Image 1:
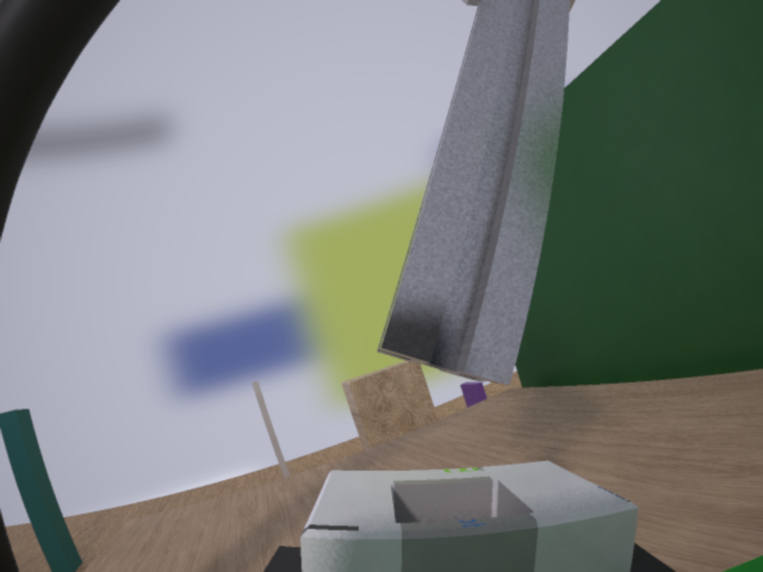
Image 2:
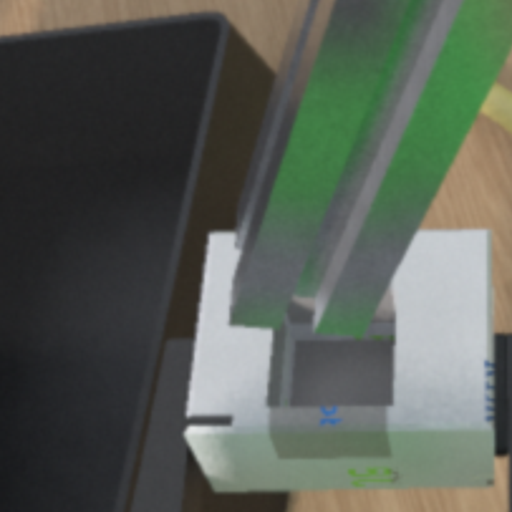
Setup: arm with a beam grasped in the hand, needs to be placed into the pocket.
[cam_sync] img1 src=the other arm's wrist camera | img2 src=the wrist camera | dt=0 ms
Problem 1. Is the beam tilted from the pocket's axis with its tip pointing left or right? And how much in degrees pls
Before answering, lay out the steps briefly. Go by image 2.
Tip at (299, 270)
50 mm back along its center line: (370, 91)
If it were straight, that would be at (248, 83)
The difference has a component of 115.4 px right
At about 8.18 px/mm, that's 115.4 / 8.18 = 14.1 mm
Its rear end leans asin(14.1 / 50) = 16° that way, so its tip points left
So: Left, 16 degrees
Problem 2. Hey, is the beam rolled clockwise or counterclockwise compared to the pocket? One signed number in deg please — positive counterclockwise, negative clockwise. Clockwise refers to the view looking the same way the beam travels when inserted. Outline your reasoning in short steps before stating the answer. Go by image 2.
Across its tip, its midline runs from (233, 264) to (363, 276)
Matched to the pocket, that would run from (233, 262) to (363, 278)
So it's rolled about 2° counterclockwise
So: +2
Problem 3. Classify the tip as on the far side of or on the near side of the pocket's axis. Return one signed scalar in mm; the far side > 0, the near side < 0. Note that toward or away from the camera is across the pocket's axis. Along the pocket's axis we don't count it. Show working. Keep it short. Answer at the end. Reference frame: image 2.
Image 2: tip at (299, 270), pocket at (333, 347)
Image 1: tip at (435, 367), pocket at (454, 499)
Let g be the gap along the axis, d the offset away from image 2's camera, and s the offset to the right in image 2
s ≈ -2.1 mm
In image 2 it looks 12.5 mm out along the axis: 0.42 g + 0.91 d + 0.01 s = 12.5
In image 1 it looks 21.9 mm out along the axis: 0.95 g + 0.27 d + 0.14 s = 21.9
Solving: g = 22.4 mm, d = 3.4 mm
So: +3.4
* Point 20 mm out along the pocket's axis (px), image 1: (456, 381)
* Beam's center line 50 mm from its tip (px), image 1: (497, 121)
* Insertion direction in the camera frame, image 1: [0.00, 0.98, -0.20]
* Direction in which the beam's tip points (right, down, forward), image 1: [-0.29, 0.94, -0.19]
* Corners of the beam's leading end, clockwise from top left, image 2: (238, 206), (364, 219), (362, 336), (228, 325)
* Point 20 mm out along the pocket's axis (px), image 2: (319, 293)
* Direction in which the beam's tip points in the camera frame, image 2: [-0.30, 0.57, 0.77]
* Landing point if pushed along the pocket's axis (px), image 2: (316, 332)
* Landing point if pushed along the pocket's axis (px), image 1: (434, 495)
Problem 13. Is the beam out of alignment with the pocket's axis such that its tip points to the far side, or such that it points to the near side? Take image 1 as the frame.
Near side
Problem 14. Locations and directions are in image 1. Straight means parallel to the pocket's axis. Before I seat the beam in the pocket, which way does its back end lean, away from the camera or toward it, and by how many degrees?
Away from the camera, by 3 degrees.
